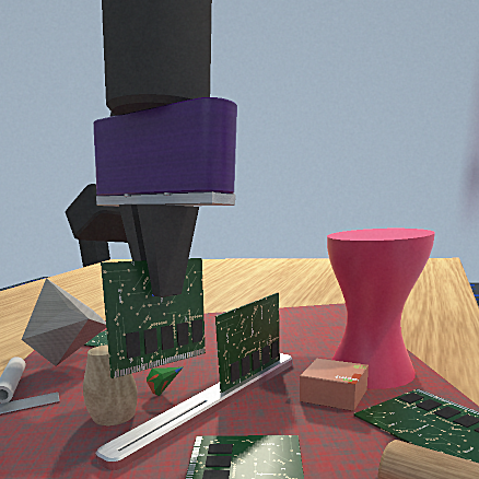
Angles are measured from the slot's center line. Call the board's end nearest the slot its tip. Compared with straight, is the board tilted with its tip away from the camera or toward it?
It's tilted with its tip toward the camera.
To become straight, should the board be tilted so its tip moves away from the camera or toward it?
It should be tilted so its tip moves away from the camera.
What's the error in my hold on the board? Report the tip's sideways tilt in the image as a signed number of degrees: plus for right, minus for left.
-3.2°
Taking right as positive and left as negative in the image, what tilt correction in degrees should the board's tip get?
3.2°
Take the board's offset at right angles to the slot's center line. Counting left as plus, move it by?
2 mm
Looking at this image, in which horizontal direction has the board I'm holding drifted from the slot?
To the right.
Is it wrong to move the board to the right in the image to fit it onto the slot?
Yes
